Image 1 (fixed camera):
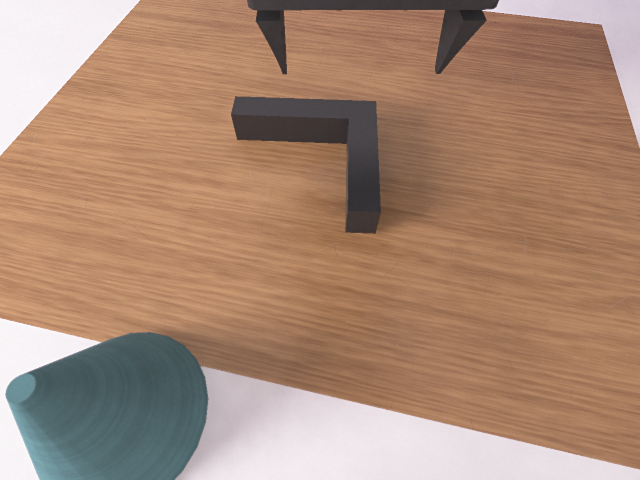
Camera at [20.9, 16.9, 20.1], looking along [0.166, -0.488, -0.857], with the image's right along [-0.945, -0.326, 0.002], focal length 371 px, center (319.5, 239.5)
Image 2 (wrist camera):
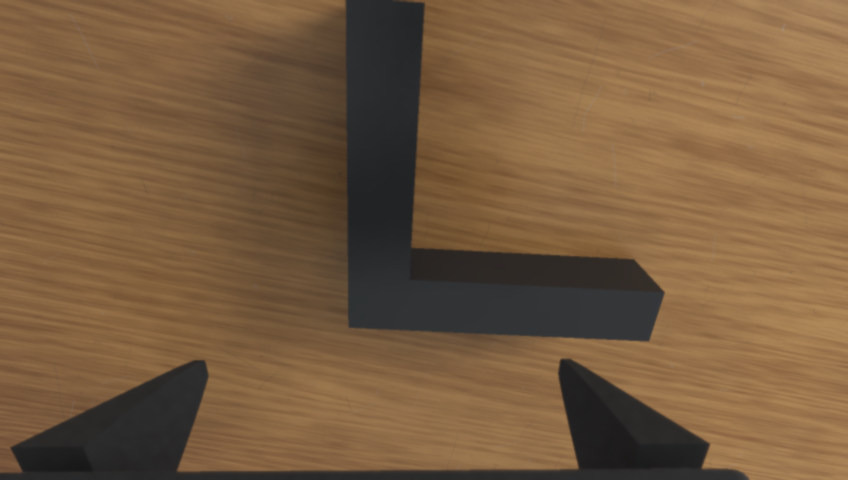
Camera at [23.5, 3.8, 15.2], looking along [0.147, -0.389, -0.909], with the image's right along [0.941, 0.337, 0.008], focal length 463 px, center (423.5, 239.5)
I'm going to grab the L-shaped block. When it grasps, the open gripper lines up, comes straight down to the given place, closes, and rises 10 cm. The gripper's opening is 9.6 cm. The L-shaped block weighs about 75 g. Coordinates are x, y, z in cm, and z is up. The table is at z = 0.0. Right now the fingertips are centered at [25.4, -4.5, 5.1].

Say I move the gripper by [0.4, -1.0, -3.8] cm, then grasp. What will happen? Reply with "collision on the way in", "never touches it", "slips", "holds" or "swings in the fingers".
collision on the way in

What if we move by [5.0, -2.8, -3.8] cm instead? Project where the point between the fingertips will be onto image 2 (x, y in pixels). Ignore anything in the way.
[492, 389]

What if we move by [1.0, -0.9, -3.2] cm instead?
[409, 331]

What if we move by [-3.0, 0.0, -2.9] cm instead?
[301, 282]

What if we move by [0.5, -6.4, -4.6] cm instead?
[356, 411]
